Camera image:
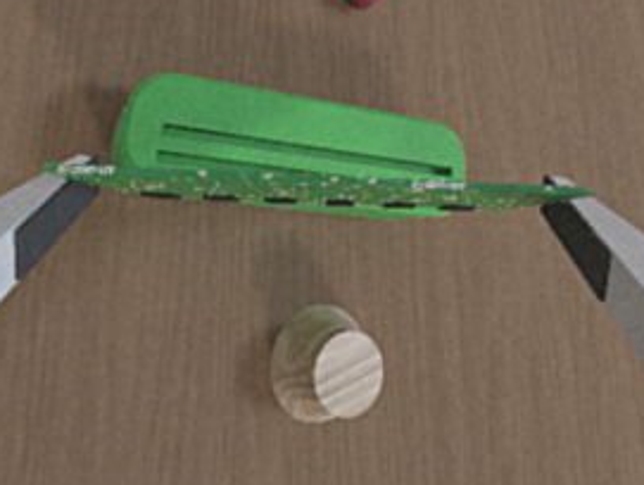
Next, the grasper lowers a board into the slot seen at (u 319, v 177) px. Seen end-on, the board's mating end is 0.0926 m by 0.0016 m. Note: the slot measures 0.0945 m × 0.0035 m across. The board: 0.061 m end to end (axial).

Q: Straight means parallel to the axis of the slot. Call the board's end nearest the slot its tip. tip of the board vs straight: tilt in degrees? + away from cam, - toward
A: +22.5°
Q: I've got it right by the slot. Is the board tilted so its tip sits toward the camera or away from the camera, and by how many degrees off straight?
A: Tip away from the camera, 22.5°
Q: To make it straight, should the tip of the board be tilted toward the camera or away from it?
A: The tip should be tilted 22.5° toward the camera.
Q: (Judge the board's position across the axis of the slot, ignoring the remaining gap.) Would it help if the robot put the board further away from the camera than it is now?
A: Yes
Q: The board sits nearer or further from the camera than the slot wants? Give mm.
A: Nearer, 7.7 mm.
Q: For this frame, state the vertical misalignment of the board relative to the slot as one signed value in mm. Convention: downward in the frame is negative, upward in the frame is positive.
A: -6.5 mm
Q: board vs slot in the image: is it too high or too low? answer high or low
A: low
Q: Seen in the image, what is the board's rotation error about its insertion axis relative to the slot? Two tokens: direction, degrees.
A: anticlockwise 2.1
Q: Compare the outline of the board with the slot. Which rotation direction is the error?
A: Counterclockwise
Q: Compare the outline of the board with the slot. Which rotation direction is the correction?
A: Clockwise
